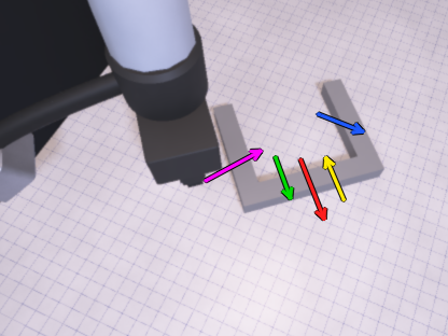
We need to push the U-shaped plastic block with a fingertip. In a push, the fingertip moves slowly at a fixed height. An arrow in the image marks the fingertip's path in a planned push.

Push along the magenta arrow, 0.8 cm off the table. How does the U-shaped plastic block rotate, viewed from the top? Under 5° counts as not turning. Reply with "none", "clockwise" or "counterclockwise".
clockwise
